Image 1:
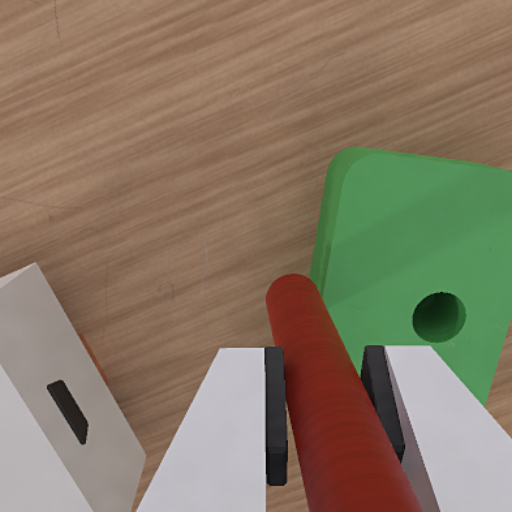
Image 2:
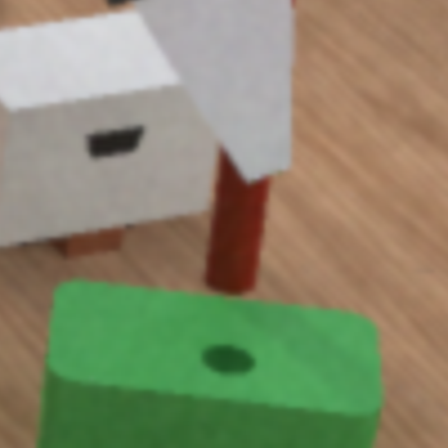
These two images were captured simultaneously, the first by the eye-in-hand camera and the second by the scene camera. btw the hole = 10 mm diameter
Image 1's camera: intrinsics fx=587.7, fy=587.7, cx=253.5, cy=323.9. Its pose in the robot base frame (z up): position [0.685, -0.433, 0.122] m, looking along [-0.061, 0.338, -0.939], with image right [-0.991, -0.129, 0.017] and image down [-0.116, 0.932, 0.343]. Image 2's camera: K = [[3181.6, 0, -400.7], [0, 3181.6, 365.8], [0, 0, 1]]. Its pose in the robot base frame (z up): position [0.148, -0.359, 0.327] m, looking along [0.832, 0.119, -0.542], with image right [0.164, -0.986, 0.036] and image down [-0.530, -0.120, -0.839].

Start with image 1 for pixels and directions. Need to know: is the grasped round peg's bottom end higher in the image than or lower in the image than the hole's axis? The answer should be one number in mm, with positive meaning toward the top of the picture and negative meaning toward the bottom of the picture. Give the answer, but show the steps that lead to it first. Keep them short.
Tip at [292, 299], hole at [439, 317]
Gap along the axis ≈ 0.4 mm
Pushed straight in, it lands at [292, 298]
Its miss has a component of 20.0 px toward the top of the picture
Scale that way ≈ 5.2 px/mm
Offset = 20.0 / 5.2 = 3.8 mm
=> 3.8
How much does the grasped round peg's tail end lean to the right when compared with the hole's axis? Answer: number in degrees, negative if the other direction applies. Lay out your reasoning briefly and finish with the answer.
Tip at [292, 299]
50 mm back along its center line: [348, 465]
If it were straight, that would be at [331, 449]
The difference has a component of 17.8 px to the right
At about 9.84 px/mm, that's 17.8 / 9.84 = 1.8 mm
Its tail end leans asin(1.8 / 50) = 2° that way, so its tip points to the left
=> 2
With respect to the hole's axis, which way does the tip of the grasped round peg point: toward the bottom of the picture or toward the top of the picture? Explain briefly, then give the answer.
Tip at [292, 299]
50 mm back along its center line: [348, 465]
If it were straight, that would be at [331, 449]
The difference has a component of 16.8 px toward the bottom of the picture
At about 8.51 px/mm, that's 16.8 / 8.51 = 2.0 mm
Its tail end leans asin(2.0 / 50) = 2° that way, so its tip points toward the top of the picture
=> up
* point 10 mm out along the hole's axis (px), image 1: [457, 337]
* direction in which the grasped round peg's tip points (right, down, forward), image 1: [-0.05, -0.38, 0.92]
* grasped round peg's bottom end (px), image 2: [230, 280]
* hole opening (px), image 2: [228, 359]
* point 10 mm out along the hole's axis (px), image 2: [236, 312]
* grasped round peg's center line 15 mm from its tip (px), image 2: [239, 213]
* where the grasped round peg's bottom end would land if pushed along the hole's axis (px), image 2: [229, 282]
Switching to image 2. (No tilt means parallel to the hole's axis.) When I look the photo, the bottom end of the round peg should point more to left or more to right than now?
left
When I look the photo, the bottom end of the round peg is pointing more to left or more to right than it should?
right
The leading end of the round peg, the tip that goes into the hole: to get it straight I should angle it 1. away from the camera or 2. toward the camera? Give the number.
2
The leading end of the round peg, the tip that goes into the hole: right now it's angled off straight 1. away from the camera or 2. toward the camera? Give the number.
1
